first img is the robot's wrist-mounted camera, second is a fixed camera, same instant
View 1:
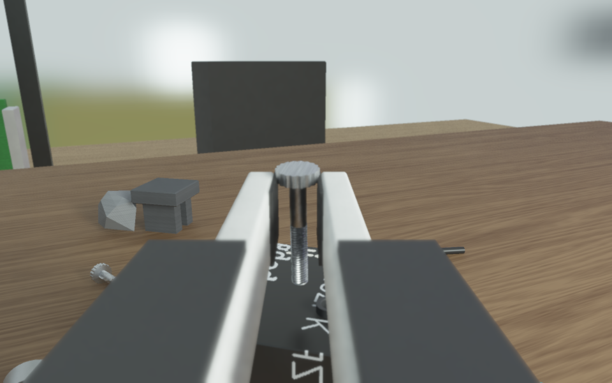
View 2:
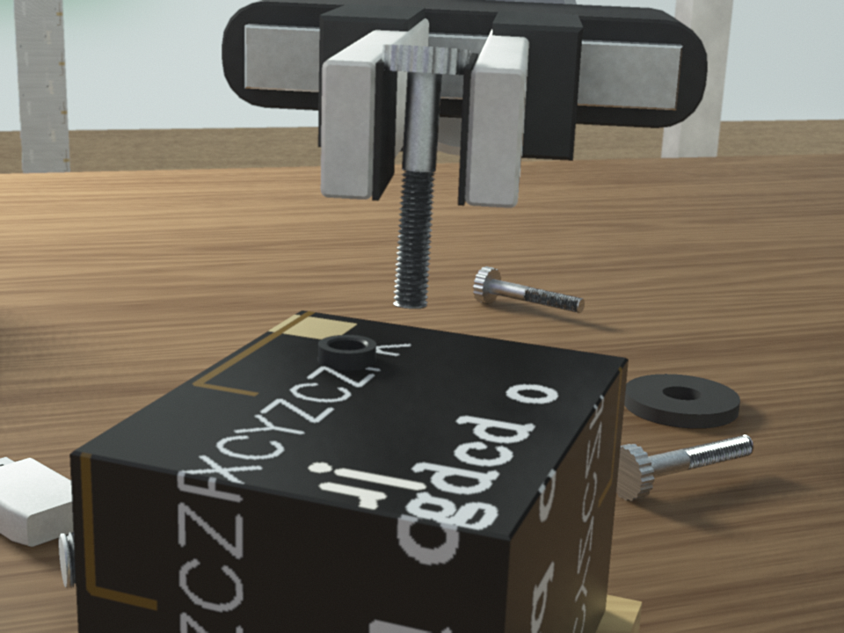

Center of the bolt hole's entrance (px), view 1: (330, 303)
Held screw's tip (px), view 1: (299, 280)
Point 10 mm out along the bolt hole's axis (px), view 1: (330, 278)
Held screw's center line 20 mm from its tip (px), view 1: (298, 232)
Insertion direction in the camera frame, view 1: [0.00, 0.96, 0.28]
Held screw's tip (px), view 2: (410, 306)
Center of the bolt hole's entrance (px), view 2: (347, 343)
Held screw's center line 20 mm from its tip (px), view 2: (417, 189)
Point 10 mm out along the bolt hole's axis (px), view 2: (348, 289)
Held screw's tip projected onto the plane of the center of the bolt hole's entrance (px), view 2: (408, 350)
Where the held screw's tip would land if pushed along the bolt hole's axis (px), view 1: (299, 300)
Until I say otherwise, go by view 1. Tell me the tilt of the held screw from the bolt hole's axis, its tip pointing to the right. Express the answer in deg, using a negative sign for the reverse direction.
1
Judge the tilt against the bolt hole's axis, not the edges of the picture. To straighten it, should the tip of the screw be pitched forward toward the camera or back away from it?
The tip should be pitched forward toward the camera.
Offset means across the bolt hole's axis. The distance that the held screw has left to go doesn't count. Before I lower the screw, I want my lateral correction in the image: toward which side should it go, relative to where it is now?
The right.
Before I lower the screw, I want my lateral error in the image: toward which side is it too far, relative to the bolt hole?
The left.
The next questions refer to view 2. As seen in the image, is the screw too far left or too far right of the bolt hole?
Too far right
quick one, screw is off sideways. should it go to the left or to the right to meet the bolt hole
to the left
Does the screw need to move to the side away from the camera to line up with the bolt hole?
Yes
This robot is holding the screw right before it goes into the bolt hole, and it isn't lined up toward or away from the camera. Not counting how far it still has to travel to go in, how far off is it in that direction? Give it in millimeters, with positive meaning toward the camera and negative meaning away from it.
+3 mm
